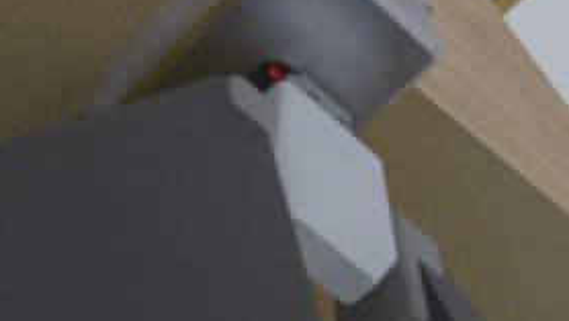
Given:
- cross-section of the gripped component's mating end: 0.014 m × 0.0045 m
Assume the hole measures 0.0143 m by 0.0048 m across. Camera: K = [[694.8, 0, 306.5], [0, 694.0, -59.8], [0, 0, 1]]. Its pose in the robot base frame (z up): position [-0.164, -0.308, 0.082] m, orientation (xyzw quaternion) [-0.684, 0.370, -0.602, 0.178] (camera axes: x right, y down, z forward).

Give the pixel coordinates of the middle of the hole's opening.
[295, 93]
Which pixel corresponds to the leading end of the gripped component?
[317, 103]
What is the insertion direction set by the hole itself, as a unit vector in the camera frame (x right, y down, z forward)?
[0.00, -0.29, 0.96]
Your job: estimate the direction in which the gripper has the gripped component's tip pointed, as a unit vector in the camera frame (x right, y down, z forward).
[0.00, -0.29, 0.96]
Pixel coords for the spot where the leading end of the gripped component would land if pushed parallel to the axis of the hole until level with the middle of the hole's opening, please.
[317, 99]
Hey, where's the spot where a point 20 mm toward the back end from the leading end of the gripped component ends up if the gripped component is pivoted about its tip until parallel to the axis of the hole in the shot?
[319, 183]
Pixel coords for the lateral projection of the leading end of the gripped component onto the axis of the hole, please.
[295, 97]
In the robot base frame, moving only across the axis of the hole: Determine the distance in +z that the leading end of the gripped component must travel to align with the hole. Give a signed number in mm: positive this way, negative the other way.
-1.7
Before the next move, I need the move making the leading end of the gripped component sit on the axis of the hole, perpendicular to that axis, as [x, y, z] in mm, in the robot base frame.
[0.0, 3.2, -1.7]
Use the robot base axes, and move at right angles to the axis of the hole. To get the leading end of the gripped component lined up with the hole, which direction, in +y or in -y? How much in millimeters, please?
3.2 mm +y
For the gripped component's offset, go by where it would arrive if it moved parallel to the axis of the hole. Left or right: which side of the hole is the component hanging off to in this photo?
right
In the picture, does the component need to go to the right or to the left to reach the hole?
It needs to go to the left.
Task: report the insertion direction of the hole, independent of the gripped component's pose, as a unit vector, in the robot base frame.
[1.00, 0.00, 0.00]
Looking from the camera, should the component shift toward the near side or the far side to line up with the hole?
Near side
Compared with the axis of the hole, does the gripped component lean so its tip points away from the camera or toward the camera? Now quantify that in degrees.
0.0 deg
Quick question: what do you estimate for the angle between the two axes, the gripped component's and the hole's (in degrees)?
0.0
